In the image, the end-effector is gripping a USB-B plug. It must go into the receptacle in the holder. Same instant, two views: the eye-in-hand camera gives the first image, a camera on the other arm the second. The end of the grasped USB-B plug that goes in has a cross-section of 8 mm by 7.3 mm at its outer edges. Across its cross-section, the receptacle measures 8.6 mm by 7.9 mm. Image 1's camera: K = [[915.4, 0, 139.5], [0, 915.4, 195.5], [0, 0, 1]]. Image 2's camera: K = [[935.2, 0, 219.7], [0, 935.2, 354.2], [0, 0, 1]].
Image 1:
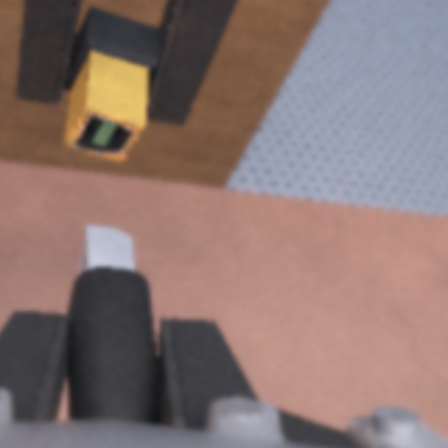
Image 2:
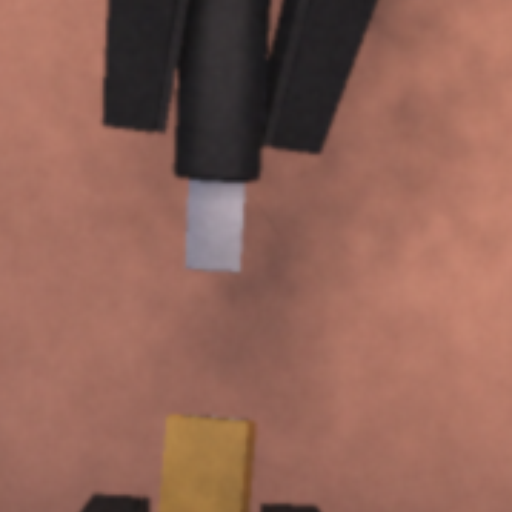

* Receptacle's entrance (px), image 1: x=104, y=136
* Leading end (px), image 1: x=105, y=246
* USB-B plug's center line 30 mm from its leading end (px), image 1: x=112, y=392
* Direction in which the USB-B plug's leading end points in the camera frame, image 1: [-0.06, -0.60, 0.80]
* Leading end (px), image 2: x=212, y=267
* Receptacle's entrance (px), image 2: x=213, y=417
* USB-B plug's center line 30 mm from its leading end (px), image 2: x=223, y=36
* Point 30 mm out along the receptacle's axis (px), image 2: x=231, y=194
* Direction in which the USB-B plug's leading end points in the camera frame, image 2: [-0.05, 0.97, 0.24]
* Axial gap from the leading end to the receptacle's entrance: 20 mm
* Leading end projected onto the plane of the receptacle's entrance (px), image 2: x=200, y=416
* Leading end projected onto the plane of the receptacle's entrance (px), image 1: x=112, y=147

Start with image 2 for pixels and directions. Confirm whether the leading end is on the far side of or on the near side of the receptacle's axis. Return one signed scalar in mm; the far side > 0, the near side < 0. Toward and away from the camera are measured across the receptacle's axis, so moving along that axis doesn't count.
+3

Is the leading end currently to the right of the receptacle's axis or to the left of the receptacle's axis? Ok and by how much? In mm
Left, 2 mm

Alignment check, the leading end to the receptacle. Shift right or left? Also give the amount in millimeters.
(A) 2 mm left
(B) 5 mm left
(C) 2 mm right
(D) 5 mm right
C

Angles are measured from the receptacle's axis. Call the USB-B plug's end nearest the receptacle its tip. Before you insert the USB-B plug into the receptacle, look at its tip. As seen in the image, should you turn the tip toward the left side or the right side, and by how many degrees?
The left side, 2 degrees

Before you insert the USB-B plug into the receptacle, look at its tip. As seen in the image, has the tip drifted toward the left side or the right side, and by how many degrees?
The right side, 2 degrees

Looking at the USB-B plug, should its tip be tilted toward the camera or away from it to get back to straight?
toward

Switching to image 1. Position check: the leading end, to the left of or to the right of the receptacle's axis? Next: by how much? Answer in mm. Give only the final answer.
Right, 1 mm

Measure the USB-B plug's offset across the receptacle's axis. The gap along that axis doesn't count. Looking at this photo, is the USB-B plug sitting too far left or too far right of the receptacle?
It's sitting too far right.

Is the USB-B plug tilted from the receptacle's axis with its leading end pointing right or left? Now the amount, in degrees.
Left, 4 deg

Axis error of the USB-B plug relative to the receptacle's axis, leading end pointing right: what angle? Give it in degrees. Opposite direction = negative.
-4
